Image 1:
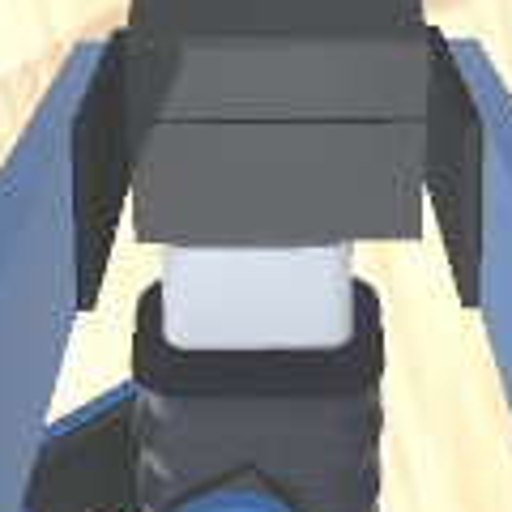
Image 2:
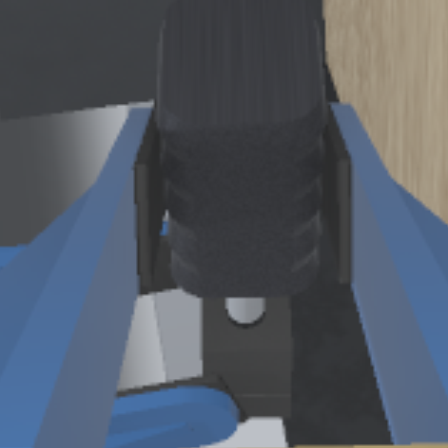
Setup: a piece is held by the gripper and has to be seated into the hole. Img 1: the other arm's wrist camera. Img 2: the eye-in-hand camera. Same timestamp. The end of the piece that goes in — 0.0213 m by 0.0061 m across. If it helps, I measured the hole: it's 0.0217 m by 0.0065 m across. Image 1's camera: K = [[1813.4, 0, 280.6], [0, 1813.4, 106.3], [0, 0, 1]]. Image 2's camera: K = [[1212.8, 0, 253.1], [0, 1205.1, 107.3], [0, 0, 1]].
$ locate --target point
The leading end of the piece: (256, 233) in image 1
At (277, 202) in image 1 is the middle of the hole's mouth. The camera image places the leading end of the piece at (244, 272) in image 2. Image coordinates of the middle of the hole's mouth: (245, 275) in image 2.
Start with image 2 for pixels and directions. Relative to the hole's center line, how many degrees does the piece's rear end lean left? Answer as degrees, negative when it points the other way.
0
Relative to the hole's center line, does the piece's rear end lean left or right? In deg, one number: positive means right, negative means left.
0
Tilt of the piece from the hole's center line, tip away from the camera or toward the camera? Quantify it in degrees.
0°
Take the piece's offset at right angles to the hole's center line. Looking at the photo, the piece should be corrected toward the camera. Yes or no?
No
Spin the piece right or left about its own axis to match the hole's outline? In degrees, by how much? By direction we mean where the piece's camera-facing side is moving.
0°
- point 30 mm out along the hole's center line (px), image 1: (279, 415)
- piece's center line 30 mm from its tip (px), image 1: (260, 442)
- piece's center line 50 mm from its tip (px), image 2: (240, 67)
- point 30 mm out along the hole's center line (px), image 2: (242, 165)
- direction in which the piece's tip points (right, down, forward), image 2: [0.01, 0.68, 0.73]
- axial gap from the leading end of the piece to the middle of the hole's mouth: 0.004 m
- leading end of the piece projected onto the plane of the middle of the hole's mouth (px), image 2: (245, 286)
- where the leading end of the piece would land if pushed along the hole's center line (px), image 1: (256, 202)
